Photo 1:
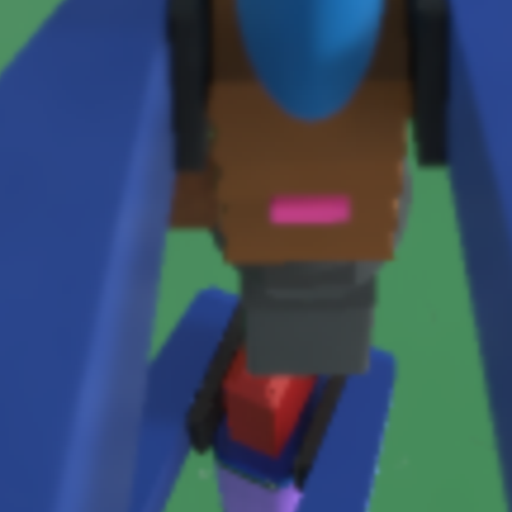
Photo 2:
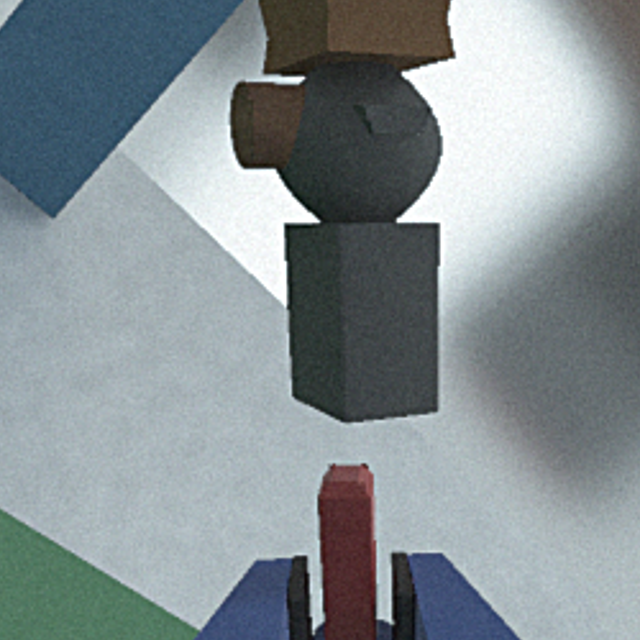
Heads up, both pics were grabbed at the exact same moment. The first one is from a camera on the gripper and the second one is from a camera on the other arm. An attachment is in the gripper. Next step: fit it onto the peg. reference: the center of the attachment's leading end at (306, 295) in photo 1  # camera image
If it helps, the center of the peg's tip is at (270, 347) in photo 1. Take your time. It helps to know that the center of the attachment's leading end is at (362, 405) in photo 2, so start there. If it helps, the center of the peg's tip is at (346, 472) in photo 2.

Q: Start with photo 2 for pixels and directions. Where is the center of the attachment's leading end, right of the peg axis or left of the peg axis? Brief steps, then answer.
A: Leading end at (362, 405), peg at (346, 472)
Gap along the axis ≈ 7.6 mm
Pushed straight on, it lands at (364, 463)
Its miss has a component of 18.8 px right
Scale that way ≈ 7.67 px/mm
Offset = 18.8 / 7.67 = 2.5 mm
Answer: Right
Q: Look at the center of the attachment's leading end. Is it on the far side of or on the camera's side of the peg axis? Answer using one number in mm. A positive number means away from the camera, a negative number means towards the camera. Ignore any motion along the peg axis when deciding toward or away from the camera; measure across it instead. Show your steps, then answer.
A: Photo 2: leading end at (362, 405), peg at (346, 472)
Photo 1: leading end at (306, 295), peg at (270, 347)
Let g be the gap along the axis, d the offset away from photo 2's camera, and s the offset to the right in photo 2
s ≈ 2.4 mm
In photo 2 it looks 8.5 mm out along the axis: 0.97 g + 0.25 d = 8.5
In photo 1 it looks 5.4 mm out along the axis: 0.32 g + 0.85 d - 0.41 s = 5.4
Solving: g = 7.6 mm, d = 4.7 mm
Answer: 4.7
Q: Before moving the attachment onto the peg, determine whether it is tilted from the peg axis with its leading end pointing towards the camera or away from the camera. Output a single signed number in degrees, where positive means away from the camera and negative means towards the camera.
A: 1
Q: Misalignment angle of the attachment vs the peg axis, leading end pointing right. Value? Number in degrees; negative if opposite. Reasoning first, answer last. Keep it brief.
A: Leading end at (362, 405)
30 mm back along its center line: (356, 149)
If it were straight, that would be at (354, 150)
The difference has a component of 2.0 px right
At about 8.51 px/mm, that's 2.0 / 8.51 = 0.2 mm
Its back end leans asin(0.2 / 30) = 0° that way
Answer: 0
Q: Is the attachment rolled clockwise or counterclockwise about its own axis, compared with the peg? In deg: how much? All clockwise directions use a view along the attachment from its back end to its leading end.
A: 26 deg counterclockwise
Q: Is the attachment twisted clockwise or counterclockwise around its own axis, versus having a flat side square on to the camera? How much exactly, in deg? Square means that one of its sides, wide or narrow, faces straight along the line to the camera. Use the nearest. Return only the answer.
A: 24 deg counterclockwise
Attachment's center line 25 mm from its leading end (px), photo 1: (307, 210)
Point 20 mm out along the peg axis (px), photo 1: (267, 284)
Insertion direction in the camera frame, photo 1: [-0.05, 0.48, 0.87]
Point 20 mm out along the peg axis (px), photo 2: (339, 309)
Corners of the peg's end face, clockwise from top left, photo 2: (328, 463), (367, 462), (364, 482), (323, 483)
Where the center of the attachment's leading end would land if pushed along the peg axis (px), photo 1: (306, 318)
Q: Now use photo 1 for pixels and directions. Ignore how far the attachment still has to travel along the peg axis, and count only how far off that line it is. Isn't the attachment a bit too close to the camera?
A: No
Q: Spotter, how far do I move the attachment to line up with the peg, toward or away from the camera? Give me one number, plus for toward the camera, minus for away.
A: +3.3 mm
